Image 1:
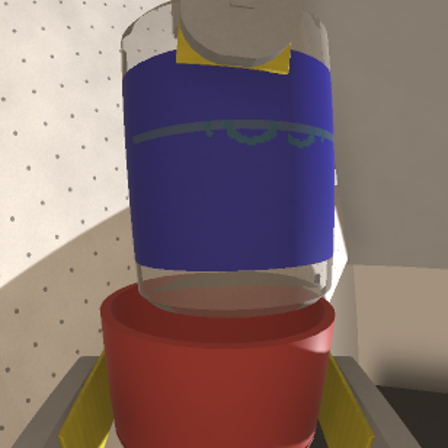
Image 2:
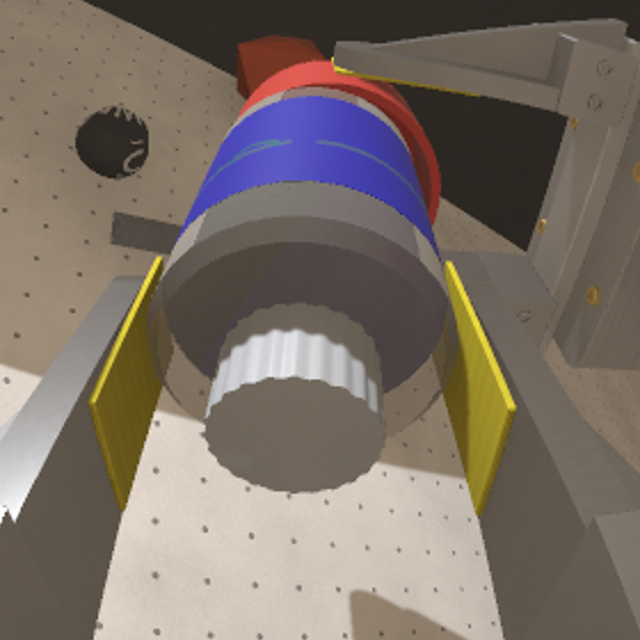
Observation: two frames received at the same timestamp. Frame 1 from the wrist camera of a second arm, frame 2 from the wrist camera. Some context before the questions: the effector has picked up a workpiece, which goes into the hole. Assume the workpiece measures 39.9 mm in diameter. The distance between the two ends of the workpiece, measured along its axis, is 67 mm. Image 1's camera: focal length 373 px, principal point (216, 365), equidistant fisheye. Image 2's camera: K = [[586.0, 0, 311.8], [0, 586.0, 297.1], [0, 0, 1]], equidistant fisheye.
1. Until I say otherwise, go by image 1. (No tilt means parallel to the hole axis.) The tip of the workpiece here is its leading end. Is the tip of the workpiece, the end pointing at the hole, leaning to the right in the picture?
Yes

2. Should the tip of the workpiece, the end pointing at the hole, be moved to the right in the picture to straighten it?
No

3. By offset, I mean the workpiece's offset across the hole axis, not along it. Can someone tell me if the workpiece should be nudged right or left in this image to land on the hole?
It should be nudged left.

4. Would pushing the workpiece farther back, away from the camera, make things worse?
Yes

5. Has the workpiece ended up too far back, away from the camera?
Yes
